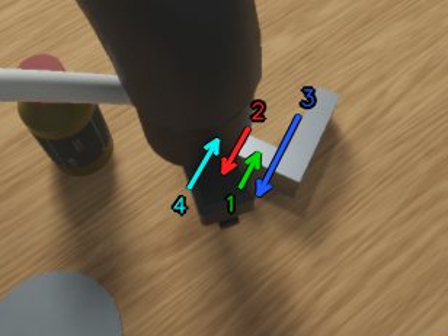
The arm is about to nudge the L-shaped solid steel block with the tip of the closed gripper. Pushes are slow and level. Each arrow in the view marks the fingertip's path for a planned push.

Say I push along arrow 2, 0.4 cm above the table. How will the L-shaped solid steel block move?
It slides, and turns counterclockwise by about 30° (seen from above).

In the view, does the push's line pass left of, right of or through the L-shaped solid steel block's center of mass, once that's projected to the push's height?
Left of it

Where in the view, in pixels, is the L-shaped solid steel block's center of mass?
[281, 147]

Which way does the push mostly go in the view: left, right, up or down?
down
